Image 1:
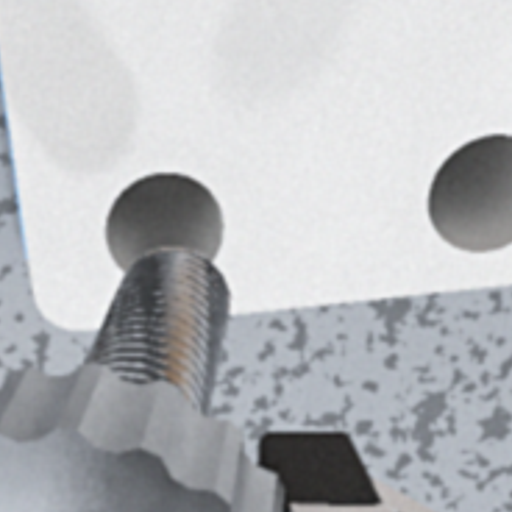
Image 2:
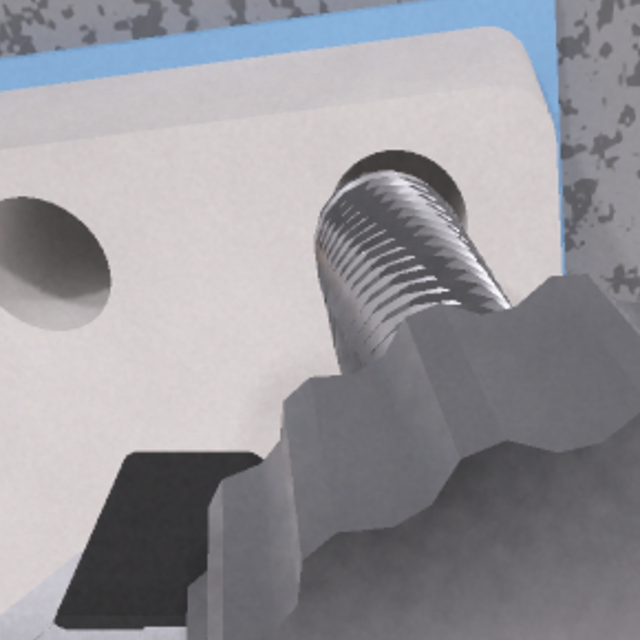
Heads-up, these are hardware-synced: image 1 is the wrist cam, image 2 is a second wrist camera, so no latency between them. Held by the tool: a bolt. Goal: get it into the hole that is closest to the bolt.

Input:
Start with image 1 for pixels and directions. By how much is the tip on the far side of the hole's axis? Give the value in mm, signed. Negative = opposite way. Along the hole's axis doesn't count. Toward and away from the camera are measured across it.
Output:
+3
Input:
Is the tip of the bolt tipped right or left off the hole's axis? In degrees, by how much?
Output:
11 deg right
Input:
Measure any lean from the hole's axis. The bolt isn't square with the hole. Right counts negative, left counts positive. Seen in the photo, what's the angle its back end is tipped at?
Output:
11°
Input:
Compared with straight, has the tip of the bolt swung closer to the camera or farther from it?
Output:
farther
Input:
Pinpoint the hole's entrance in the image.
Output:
[164, 231]
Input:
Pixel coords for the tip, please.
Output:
[174, 300]
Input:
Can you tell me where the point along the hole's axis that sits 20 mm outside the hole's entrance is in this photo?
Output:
[174, 283]
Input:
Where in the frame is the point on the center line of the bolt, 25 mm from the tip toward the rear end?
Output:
[147, 381]
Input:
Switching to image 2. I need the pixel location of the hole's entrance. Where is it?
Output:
[398, 224]
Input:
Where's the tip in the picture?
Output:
[385, 244]
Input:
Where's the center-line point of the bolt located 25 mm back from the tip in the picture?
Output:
[426, 340]
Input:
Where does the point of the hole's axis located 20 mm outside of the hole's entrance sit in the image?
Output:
[389, 283]
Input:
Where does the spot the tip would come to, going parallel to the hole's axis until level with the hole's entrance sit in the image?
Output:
[393, 195]
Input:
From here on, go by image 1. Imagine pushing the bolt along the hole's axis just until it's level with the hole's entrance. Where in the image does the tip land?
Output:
[166, 253]
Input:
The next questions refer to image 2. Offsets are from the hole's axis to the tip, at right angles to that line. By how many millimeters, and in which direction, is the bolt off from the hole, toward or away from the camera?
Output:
3 mm toward the camera
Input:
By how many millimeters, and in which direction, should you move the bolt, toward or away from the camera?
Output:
3 mm away from the camera
